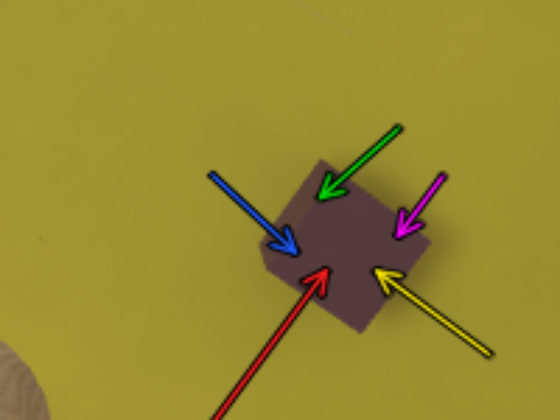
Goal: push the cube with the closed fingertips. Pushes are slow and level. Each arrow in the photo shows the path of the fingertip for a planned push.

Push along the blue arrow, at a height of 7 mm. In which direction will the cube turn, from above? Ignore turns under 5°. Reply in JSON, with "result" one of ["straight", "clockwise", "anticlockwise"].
{"result": "anticlockwise"}
